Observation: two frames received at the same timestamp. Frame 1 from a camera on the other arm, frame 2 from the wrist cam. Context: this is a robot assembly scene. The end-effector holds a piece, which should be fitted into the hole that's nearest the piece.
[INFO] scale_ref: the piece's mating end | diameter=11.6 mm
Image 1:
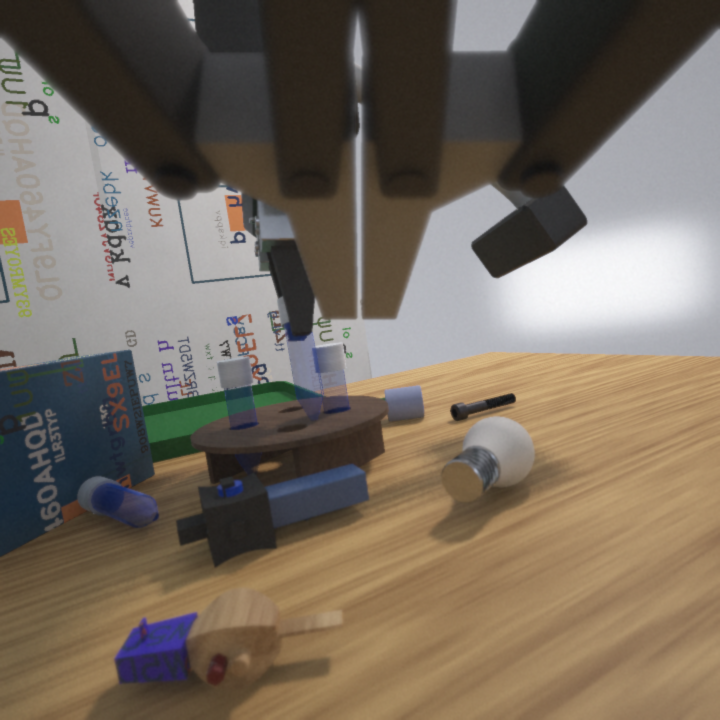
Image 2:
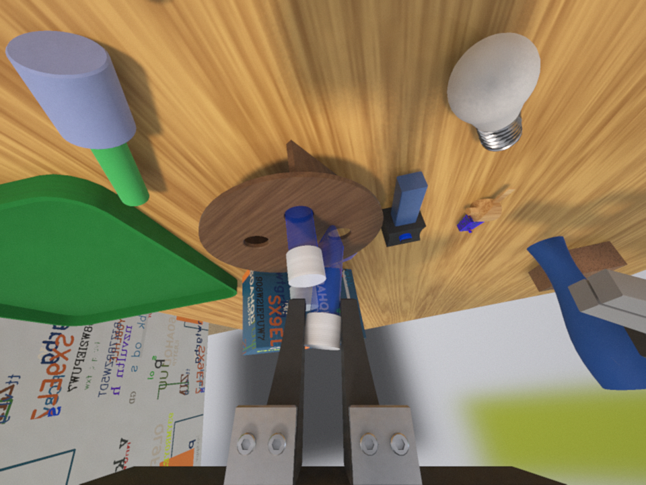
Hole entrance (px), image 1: [292, 428]
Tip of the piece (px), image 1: [314, 420]
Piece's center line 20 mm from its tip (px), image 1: [306, 373]
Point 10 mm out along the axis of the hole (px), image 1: [288, 403]
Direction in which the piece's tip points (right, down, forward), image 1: [0.19, 0.97, -0.14]
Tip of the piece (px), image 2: [332, 226]
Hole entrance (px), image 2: [339, 234]
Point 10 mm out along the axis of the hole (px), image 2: [343, 252]
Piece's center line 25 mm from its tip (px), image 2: [327, 276]
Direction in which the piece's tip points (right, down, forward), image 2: [0.10, -0.88, 0.47]
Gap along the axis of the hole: 0.5 mm
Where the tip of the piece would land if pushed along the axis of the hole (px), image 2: [332, 225]
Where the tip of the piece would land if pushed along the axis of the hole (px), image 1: [314, 421]
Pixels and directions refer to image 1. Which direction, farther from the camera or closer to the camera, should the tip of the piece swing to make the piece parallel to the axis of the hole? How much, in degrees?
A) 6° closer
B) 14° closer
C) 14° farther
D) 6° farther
C
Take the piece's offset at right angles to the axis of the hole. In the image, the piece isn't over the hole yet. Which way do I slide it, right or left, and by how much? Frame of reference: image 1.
Left, 9.5 mm
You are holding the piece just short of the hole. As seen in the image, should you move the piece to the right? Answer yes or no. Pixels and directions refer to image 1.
No
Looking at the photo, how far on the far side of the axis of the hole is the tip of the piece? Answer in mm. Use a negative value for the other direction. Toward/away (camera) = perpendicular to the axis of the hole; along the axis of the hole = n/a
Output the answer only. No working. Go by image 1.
4.9
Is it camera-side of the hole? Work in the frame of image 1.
No.
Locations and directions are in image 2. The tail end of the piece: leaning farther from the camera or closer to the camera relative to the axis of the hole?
Closer
